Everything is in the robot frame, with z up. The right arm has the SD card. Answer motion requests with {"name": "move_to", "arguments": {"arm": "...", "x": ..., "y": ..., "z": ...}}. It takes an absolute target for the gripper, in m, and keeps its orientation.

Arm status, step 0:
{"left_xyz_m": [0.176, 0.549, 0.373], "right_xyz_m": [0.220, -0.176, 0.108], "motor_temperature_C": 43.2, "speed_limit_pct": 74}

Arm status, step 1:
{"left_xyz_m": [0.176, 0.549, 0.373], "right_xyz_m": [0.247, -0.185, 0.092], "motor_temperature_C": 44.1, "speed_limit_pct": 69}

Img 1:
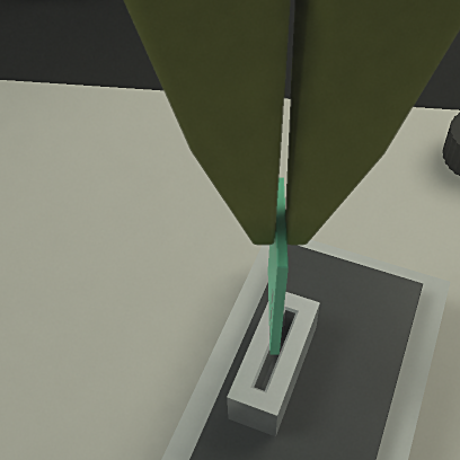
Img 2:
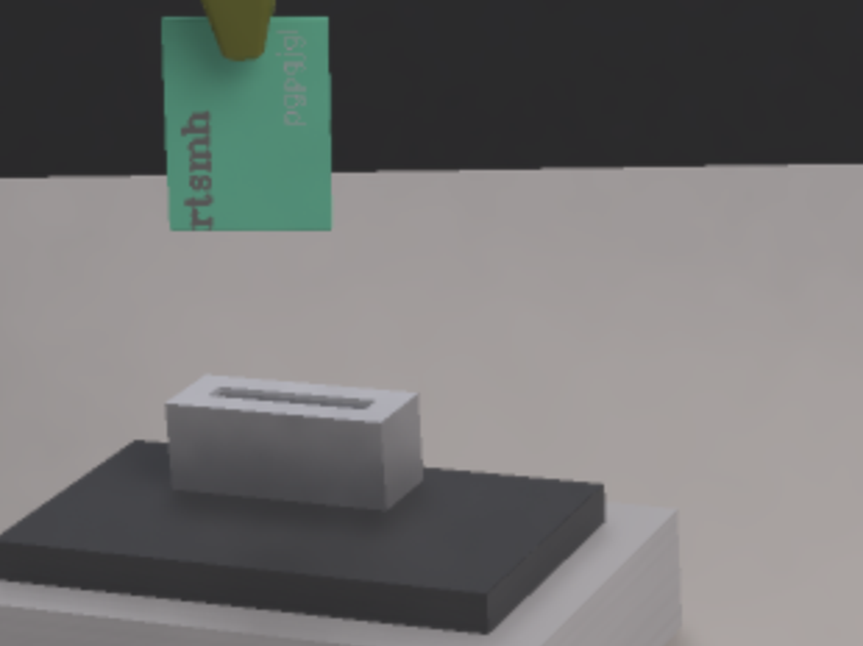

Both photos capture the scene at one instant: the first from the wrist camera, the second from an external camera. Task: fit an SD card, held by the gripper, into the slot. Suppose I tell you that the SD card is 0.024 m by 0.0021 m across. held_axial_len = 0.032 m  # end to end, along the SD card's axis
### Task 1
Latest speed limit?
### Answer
69%
